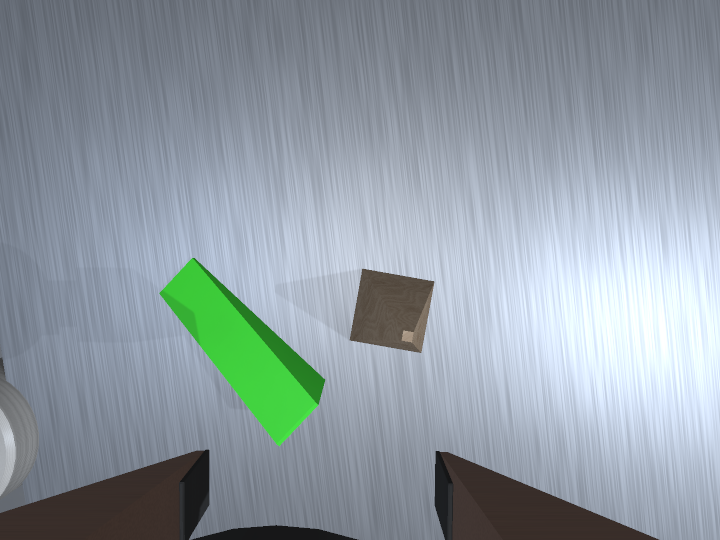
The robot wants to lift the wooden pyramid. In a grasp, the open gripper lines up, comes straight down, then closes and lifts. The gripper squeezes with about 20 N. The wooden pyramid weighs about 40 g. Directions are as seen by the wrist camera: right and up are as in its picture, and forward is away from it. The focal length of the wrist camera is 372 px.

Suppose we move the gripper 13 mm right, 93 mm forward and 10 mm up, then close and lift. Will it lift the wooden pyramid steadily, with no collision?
No.
